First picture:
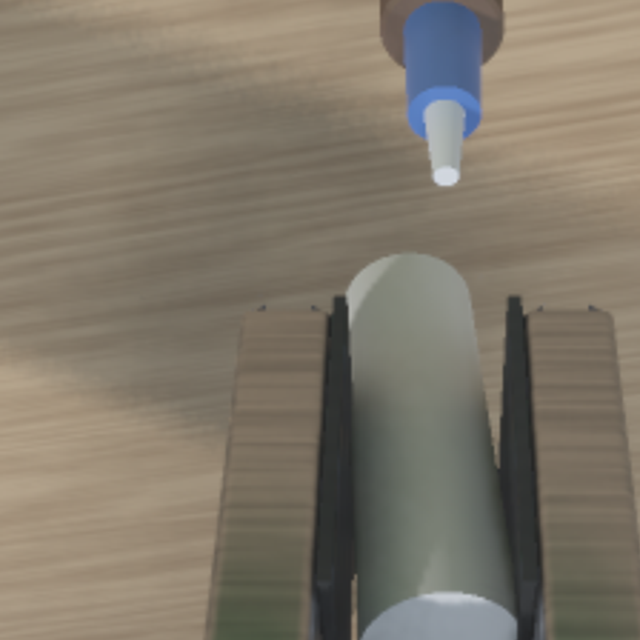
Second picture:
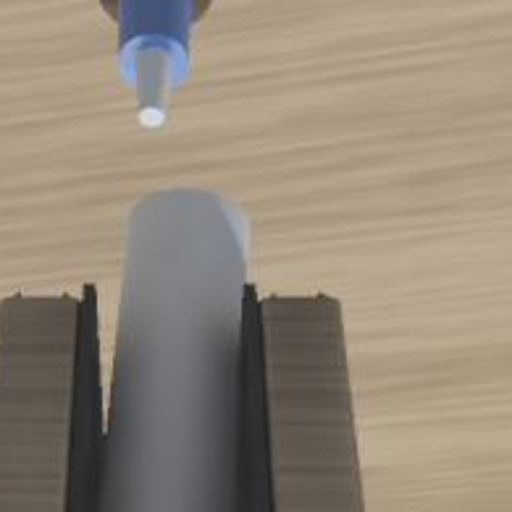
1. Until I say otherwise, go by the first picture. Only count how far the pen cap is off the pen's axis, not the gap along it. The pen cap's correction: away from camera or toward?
Toward the camera.

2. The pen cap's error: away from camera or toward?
Away from the camera.

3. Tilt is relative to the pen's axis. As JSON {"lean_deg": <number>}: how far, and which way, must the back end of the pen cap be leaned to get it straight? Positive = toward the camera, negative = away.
{"lean_deg": -12}

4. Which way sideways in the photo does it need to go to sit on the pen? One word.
right

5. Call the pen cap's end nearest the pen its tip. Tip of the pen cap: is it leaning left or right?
Left.

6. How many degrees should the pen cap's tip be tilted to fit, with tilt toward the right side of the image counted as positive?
3°
